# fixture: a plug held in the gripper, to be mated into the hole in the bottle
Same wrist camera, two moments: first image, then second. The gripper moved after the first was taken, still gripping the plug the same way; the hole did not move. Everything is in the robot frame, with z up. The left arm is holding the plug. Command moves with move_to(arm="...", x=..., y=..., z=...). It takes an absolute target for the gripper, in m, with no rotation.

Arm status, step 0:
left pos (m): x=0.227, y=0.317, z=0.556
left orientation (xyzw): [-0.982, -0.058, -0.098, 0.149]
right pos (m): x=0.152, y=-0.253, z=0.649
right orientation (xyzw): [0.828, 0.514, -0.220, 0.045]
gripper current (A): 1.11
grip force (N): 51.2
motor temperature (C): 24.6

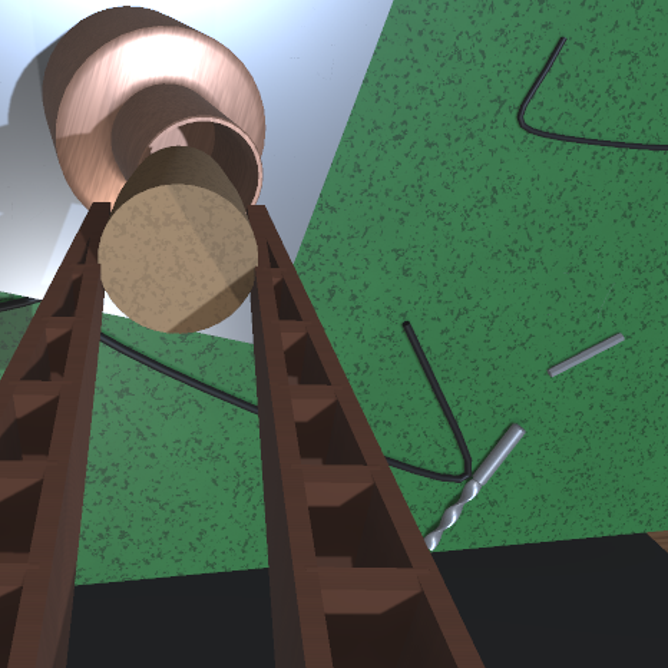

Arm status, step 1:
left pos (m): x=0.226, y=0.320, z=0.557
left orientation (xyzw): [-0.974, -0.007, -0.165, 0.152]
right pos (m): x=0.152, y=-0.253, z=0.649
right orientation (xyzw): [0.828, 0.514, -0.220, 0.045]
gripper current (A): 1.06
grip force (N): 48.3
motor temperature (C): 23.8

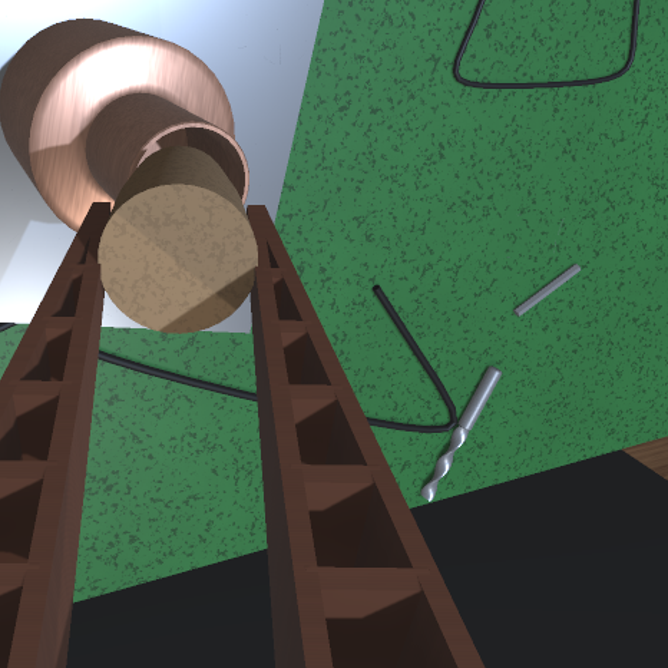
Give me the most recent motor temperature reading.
23.8 C
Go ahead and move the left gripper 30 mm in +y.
move_to(arm="left", x=0.226, y=0.350, z=0.557)
